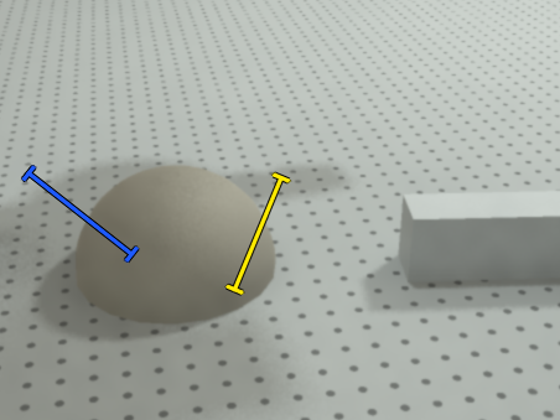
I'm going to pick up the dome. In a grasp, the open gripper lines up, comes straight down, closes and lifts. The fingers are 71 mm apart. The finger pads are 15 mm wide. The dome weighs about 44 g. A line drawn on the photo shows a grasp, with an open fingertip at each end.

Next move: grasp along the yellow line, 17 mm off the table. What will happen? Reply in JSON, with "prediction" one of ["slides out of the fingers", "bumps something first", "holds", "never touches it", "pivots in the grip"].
{"prediction": "slides out of the fingers"}
